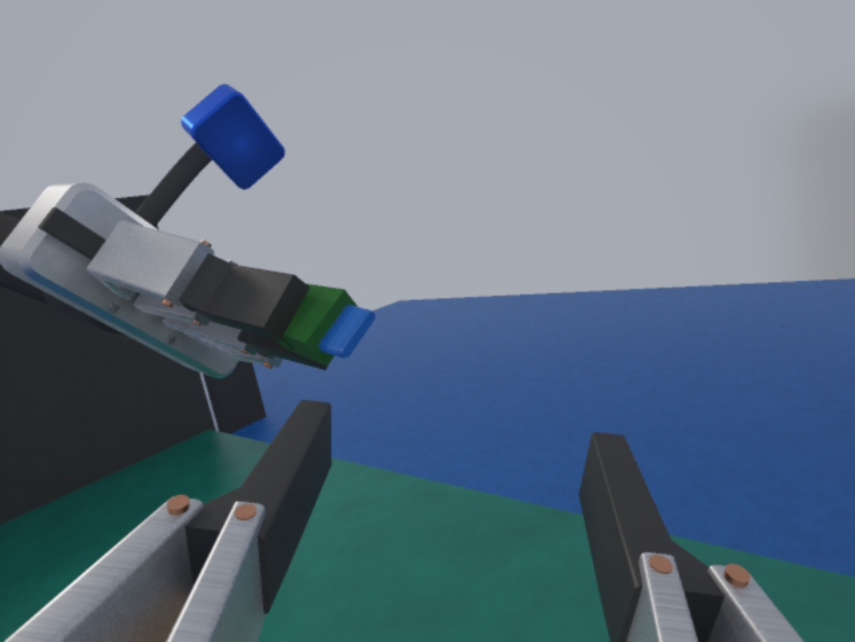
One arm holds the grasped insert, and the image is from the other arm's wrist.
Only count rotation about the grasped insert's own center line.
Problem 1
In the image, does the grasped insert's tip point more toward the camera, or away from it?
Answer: Toward

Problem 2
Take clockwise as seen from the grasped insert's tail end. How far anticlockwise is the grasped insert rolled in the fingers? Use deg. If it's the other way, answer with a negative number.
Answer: 9

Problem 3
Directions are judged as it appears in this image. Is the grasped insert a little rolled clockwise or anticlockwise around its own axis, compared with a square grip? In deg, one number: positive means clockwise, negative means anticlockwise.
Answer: 9

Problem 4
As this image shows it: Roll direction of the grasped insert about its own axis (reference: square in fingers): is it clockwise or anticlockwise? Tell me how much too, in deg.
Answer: Clockwise, 9°
